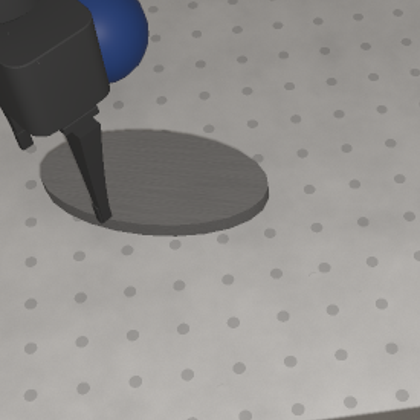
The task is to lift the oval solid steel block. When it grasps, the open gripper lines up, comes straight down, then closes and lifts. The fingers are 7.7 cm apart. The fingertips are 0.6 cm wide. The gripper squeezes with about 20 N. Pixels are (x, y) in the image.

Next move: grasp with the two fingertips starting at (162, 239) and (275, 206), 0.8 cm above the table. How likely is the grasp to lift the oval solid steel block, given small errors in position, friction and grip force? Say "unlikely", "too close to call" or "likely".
unlikely
